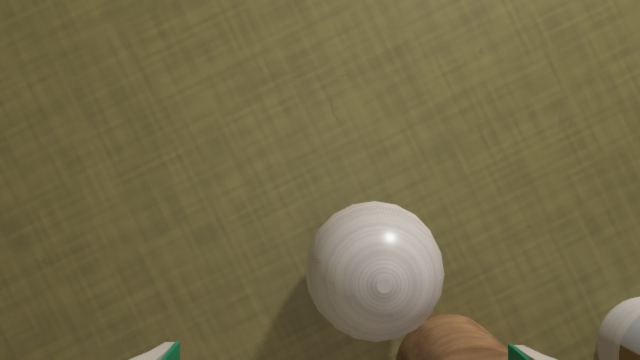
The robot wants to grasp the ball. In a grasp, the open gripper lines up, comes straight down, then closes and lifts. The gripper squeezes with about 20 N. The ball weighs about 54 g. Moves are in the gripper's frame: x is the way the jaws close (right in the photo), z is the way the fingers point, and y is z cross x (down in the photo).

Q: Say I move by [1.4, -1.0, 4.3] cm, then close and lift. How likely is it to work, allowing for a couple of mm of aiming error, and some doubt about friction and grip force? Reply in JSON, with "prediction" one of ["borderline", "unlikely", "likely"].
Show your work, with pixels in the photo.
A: Open fingertips: [249, 283] and [494, 286]
Their height above the table: 3.1 cm
Way in: clear.
The fingers overlap it by 2.4 cm from their tips.
Width at the pads: 5.3 cm
Once gripped, the pads press on it about 15° from head-on.
Weight: about 54 g
Center of mass: [373, 269], 0.6 cm horizontally from the middle of where it's gripped
The pads can hold that.
Answer: {"prediction": "likely"}
